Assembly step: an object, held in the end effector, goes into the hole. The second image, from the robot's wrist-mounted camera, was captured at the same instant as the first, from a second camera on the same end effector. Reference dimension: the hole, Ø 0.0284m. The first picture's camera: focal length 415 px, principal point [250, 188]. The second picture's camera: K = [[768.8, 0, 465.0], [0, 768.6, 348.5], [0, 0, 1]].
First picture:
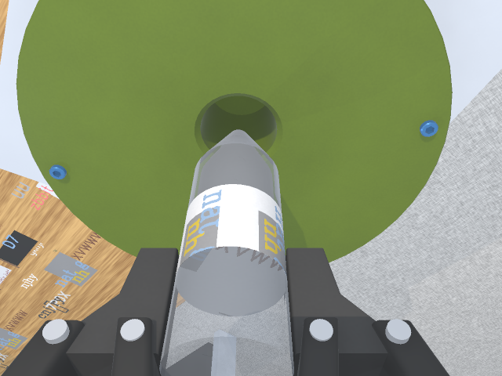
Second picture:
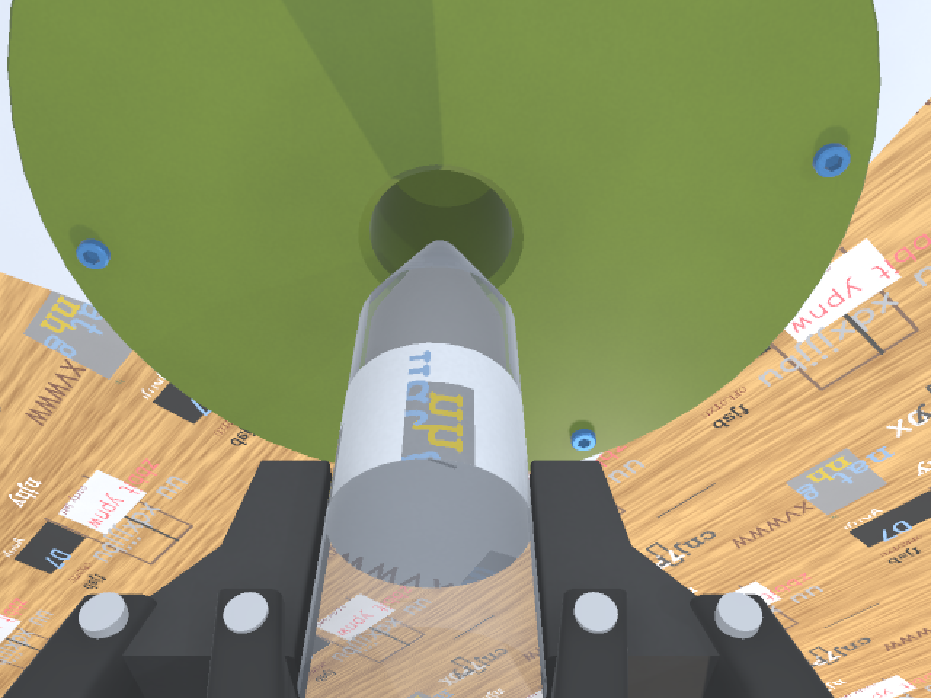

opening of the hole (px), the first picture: [238, 133]
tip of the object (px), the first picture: [238, 137]
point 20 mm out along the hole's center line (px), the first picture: [237, 166]
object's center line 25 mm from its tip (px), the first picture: [236, 180]
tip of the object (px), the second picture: [440, 255]
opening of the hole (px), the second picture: [441, 240]
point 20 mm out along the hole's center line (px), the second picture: [438, 300]
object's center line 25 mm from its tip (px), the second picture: [437, 336]
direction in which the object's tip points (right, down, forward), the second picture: [0.00, -0.64, 0.77]
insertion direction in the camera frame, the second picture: [0.00, -0.64, 0.77]
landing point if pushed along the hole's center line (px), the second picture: [440, 244]
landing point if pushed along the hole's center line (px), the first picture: [238, 131]

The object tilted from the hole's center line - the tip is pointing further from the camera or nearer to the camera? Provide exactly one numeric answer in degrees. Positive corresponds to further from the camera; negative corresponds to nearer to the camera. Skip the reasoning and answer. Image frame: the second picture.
0.0

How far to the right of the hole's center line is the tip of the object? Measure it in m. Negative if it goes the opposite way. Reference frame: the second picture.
0.0000

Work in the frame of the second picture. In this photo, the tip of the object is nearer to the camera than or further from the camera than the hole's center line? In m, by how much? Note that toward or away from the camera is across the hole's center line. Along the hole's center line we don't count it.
further, 0.0008 m

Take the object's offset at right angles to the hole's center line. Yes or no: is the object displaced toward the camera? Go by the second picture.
No

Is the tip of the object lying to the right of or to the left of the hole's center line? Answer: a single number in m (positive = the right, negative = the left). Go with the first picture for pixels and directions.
0.0000

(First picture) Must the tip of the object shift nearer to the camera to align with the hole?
no

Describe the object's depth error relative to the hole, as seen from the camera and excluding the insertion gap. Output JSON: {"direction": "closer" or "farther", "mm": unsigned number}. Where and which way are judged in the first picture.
{"direction": "closer", "mm": 0.8}
